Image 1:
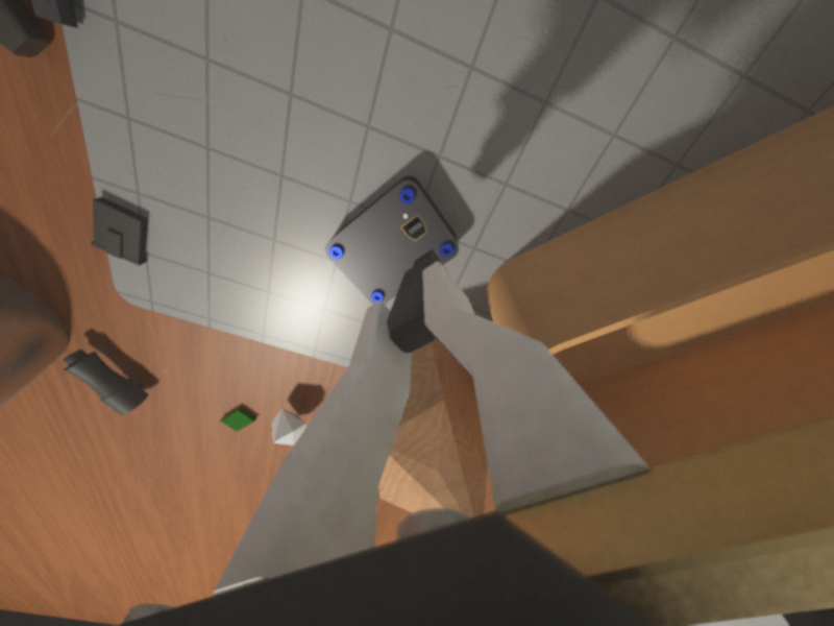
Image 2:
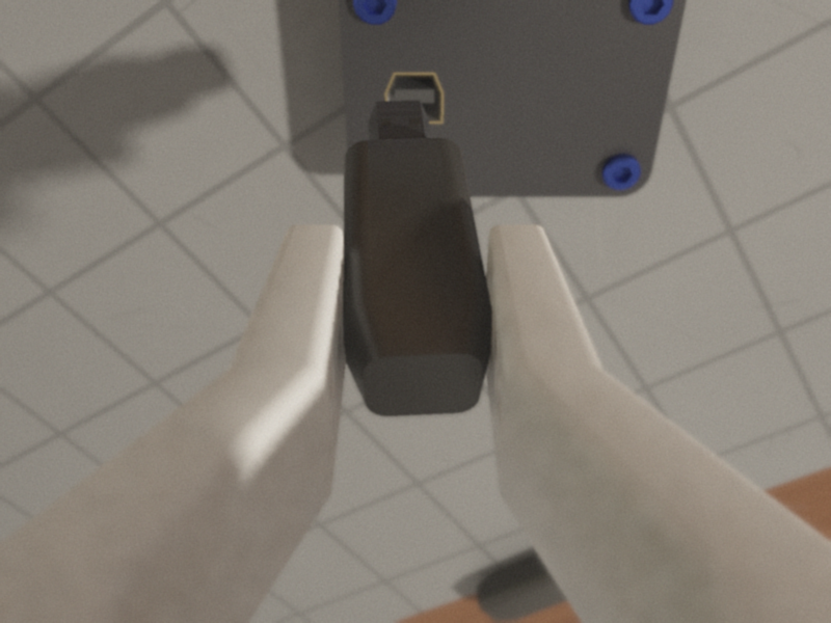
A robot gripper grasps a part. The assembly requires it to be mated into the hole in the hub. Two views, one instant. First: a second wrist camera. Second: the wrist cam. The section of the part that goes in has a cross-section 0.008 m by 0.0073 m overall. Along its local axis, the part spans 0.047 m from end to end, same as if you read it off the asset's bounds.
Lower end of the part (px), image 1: (429, 262)
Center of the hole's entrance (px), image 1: (415, 228)
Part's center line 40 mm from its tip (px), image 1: (415, 320)
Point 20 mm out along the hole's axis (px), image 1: (412, 244)
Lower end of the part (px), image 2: (398, 124)
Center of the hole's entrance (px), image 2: (414, 98)
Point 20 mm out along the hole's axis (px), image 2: (414, 158)
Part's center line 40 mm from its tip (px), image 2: (418, 334)
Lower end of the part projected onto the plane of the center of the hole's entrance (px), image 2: (401, 51)
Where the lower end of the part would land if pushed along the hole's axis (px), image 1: (429, 240)
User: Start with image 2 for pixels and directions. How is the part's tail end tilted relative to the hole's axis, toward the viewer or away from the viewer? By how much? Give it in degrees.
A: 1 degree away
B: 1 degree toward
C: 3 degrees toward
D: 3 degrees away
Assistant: D
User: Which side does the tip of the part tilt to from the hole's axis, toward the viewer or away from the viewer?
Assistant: Toward
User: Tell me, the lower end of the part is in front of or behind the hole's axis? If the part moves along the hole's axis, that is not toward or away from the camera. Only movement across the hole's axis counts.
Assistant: In front
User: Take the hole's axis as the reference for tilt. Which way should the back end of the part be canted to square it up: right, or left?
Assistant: It should be canted left.
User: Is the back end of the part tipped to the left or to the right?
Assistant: right
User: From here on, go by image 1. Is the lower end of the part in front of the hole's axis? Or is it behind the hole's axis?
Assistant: Behind
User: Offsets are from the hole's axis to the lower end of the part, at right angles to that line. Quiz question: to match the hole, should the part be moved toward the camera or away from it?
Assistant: Toward it
